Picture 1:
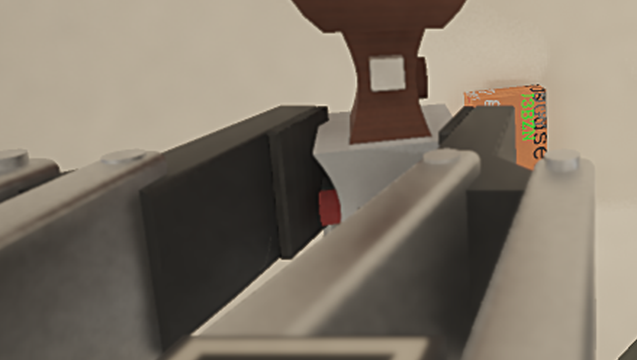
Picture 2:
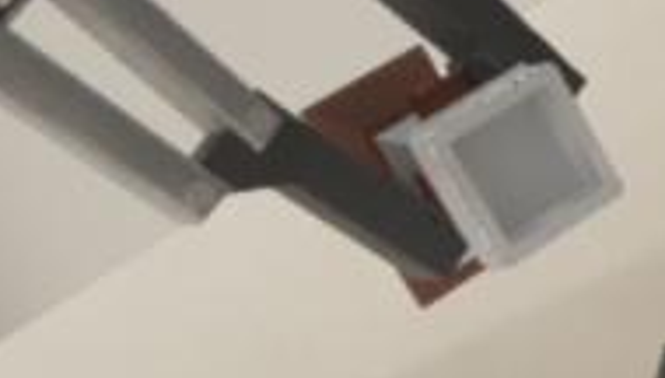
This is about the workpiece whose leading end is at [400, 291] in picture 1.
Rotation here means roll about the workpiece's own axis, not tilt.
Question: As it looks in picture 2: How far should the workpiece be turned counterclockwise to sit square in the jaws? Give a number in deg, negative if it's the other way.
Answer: 22
